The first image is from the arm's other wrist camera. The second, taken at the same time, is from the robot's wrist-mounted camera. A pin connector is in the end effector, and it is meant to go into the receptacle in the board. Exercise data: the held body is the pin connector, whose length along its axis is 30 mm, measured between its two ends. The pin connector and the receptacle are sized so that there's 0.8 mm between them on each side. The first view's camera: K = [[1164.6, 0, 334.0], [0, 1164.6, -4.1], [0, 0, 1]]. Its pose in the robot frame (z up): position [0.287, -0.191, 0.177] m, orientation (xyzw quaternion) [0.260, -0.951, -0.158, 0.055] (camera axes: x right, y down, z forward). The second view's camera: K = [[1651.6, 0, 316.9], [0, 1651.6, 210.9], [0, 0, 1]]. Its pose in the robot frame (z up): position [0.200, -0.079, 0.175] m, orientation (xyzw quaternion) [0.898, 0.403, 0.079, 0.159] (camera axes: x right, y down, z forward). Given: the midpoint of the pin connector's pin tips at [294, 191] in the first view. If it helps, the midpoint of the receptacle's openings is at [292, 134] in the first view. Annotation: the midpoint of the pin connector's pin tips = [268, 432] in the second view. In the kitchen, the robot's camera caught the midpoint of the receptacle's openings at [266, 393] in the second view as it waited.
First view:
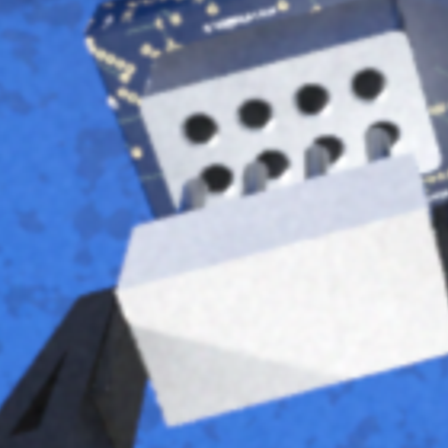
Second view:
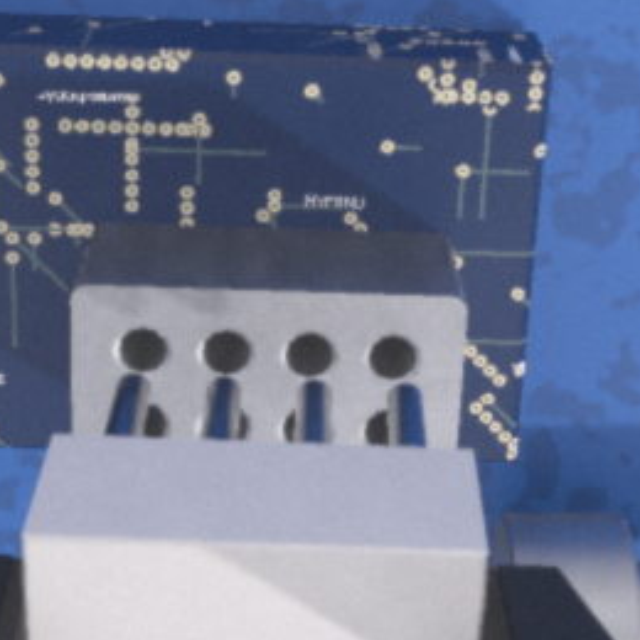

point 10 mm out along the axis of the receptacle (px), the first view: [291, 168]
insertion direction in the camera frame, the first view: [-0.02, -0.33, 0.94]
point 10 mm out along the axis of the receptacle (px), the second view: [265, 443]
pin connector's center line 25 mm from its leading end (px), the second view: [255, 601]
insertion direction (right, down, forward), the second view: [-0.01, -0.35, 0.94]
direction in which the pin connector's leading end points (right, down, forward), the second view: [0.01, -0.38, 0.92]
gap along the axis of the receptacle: 12.1 mm
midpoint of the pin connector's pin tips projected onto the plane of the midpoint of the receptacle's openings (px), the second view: [269, 372]
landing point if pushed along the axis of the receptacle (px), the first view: [294, 148]
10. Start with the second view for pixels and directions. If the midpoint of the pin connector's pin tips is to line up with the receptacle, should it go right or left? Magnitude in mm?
left, 0.2 mm
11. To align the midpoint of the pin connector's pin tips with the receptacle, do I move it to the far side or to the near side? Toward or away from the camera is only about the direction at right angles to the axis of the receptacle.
far side
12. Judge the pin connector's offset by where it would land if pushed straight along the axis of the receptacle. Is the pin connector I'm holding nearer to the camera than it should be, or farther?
It's nearer than it should be.
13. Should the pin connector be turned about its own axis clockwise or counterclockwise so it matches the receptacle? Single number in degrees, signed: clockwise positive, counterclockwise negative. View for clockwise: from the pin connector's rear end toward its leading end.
0
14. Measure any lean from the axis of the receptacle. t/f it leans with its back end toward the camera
false
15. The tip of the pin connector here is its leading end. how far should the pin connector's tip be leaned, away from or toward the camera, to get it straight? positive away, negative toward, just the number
+2°
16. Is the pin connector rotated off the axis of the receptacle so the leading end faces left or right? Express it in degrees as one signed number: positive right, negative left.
1
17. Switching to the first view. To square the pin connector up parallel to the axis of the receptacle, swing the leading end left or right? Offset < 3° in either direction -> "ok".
ok
